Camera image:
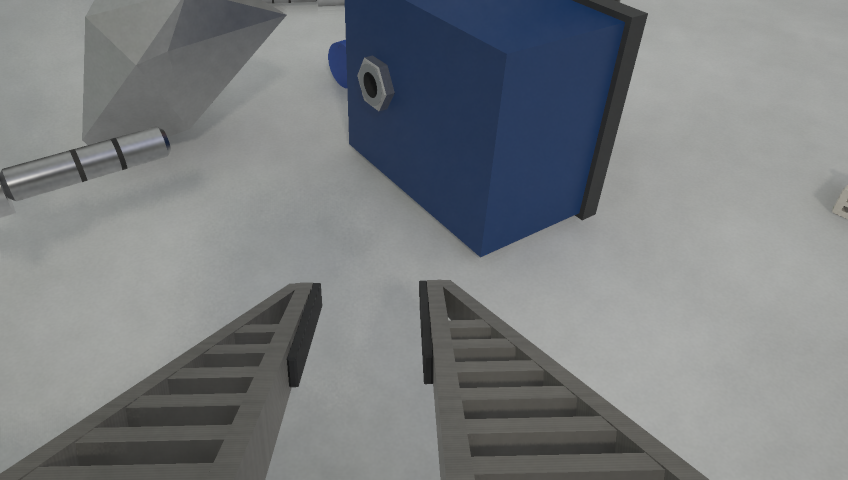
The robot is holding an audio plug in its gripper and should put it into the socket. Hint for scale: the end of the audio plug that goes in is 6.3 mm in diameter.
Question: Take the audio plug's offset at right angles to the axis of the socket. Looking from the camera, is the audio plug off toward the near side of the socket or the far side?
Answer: Near side
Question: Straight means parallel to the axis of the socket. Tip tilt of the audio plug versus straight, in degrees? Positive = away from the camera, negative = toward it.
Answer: -2°
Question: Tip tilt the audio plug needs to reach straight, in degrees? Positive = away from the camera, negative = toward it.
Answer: +2°
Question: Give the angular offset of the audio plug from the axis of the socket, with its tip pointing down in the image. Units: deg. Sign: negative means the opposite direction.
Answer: -1
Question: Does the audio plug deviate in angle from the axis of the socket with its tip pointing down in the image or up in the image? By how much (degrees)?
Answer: Up, 1°
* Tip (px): (166, 140)
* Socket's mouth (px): (370, 85)
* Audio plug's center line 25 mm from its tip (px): (33, 178)
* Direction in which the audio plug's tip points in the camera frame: [0.84, -0.35, 0.42]
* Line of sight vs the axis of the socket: 62°
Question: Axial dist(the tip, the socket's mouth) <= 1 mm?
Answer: No
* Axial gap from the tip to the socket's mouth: 57.9 mm
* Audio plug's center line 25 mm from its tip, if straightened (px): (32, 175)
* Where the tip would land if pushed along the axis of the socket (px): (403, 77)
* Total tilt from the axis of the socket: 3°
